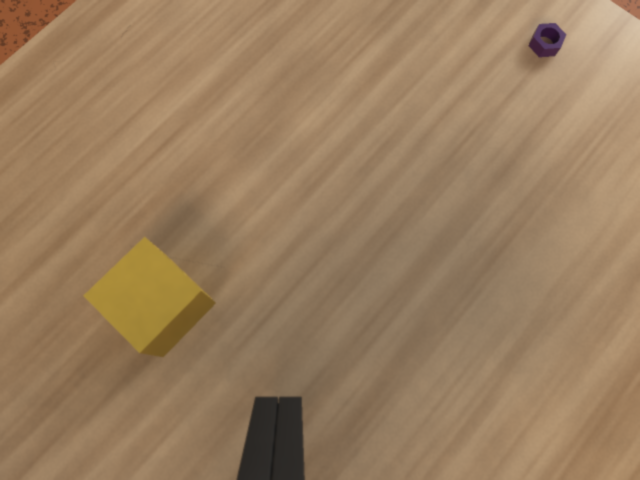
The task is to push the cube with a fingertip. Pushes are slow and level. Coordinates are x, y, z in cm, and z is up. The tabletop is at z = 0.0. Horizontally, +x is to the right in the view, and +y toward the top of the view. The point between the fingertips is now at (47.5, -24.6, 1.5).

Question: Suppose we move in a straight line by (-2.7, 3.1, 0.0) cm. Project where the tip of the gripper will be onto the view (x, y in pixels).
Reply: (182, 303)

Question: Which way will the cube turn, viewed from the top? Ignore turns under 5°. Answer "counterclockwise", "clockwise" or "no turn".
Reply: counterclockwise

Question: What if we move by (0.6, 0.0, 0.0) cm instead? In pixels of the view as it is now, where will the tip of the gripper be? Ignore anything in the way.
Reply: (303, 426)
